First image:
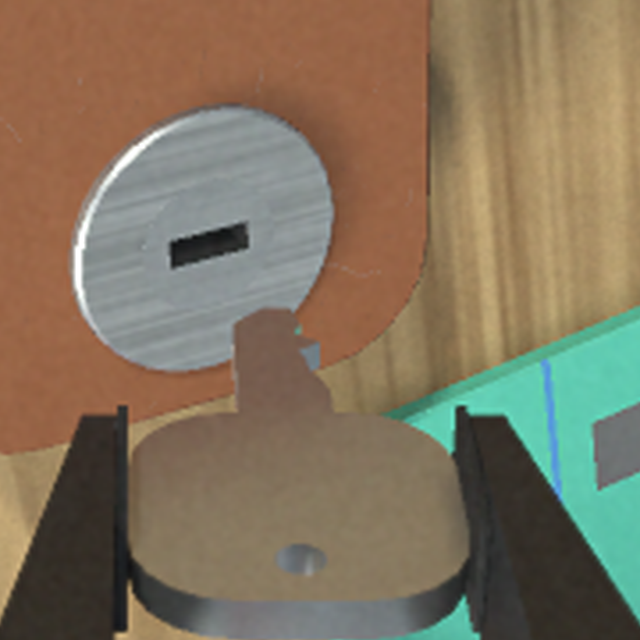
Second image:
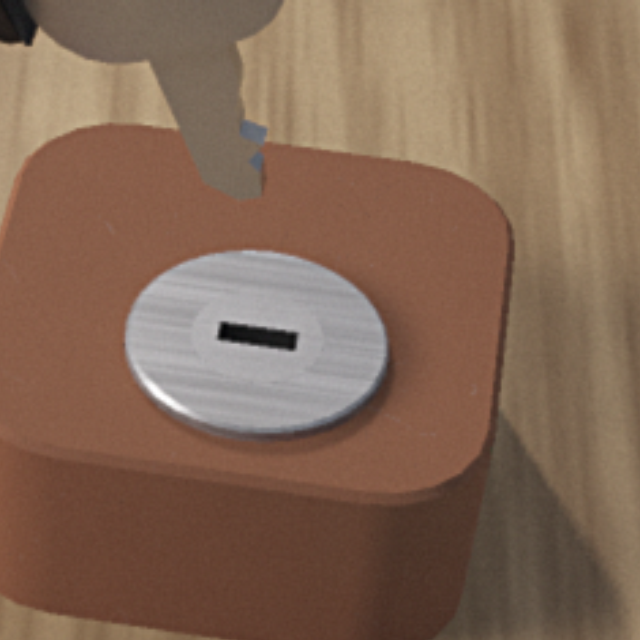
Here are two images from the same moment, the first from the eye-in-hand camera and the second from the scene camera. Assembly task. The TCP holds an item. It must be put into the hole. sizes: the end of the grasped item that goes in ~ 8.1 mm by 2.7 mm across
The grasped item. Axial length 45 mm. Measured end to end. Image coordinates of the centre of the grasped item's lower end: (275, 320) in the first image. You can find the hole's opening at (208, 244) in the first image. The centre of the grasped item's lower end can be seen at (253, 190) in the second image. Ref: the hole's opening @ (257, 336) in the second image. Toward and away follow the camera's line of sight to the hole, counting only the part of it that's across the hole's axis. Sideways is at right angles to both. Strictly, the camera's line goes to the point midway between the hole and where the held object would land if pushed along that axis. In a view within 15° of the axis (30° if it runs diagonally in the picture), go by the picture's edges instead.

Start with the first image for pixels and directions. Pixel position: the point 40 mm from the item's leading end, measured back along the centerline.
(300, 579)

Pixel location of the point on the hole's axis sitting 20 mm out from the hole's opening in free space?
(304, 335)

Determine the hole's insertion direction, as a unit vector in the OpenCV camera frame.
[-0.41, -0.46, 0.79]

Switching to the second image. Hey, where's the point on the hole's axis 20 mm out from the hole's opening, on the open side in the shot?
(273, 189)

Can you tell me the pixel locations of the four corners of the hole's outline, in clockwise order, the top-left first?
(219, 321), (299, 332), (295, 352), (215, 340)

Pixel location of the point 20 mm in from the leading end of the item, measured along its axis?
(183, 31)

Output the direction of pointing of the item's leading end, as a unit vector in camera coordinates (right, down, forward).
[0.37, 0.65, 0.66]

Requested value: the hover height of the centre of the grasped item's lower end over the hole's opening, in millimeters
18.4 mm

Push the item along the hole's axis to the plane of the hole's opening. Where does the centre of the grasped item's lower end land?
(239, 324)

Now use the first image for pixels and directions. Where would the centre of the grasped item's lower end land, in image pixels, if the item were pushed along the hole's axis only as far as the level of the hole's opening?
(188, 237)

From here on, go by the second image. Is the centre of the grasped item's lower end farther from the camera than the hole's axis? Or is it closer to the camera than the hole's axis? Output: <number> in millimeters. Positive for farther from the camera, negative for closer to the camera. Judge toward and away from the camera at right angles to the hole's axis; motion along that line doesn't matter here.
+1.5

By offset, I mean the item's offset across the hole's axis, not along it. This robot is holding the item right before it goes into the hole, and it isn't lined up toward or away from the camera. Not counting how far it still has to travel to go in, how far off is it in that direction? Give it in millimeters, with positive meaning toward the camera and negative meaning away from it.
-1.5 mm

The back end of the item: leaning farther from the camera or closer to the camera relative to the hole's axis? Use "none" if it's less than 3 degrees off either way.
none

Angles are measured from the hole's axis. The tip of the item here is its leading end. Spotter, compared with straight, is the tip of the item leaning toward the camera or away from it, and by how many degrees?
Toward the camera, 1.7°

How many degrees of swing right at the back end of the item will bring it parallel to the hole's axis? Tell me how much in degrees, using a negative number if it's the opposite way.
+24.5

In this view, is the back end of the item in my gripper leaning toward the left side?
Yes

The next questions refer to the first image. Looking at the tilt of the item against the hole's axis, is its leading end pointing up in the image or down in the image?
up
